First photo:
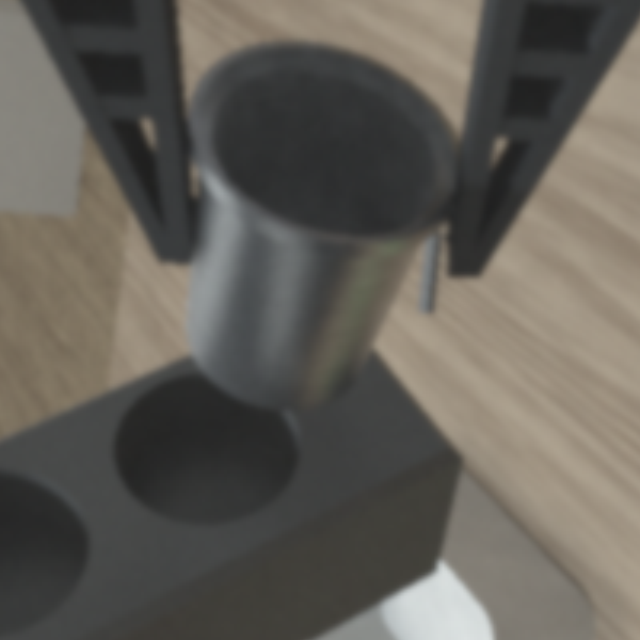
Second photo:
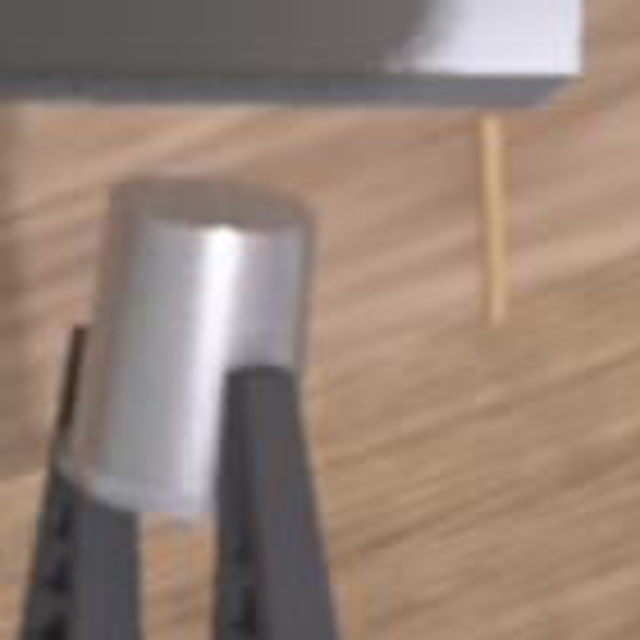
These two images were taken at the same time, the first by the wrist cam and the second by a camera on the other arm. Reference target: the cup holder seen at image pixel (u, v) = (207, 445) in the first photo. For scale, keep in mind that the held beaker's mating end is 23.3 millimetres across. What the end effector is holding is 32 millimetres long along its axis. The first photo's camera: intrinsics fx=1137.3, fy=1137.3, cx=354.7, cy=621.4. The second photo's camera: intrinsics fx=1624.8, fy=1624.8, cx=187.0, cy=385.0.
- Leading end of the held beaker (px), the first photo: (276, 337)
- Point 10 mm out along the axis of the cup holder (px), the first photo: (202, 399)
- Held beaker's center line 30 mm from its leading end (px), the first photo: (327, 150)
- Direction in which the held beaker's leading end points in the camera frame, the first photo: [-0.24, 0.44, 0.86]
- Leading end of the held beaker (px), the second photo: (213, 202)
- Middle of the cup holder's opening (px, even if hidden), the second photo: (206, 75)
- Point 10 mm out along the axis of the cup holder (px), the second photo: (205, 174)
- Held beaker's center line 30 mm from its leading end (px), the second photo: (184, 451)
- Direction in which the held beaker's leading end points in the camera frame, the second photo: [0.11, -0.93, -0.35]
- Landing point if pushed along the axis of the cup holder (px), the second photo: (215, 73)
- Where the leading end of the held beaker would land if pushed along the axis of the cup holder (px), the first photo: (277, 404)
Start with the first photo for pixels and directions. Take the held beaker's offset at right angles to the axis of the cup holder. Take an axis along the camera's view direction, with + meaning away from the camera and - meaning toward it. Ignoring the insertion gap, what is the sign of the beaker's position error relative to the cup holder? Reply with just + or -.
+
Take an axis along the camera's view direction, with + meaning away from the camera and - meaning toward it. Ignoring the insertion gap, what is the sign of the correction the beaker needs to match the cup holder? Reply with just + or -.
-
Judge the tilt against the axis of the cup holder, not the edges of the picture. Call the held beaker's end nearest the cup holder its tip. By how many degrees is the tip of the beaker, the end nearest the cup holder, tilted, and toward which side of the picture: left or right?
11° to the left
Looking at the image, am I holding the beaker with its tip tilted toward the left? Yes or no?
Yes
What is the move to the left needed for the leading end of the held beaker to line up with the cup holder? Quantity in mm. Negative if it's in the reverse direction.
10
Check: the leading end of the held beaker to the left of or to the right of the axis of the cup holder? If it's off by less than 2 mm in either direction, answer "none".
Right
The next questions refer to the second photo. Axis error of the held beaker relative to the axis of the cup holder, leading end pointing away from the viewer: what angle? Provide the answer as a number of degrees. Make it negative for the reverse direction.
-9
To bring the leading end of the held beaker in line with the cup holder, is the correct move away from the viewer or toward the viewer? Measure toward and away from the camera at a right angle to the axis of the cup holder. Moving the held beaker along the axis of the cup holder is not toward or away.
Toward
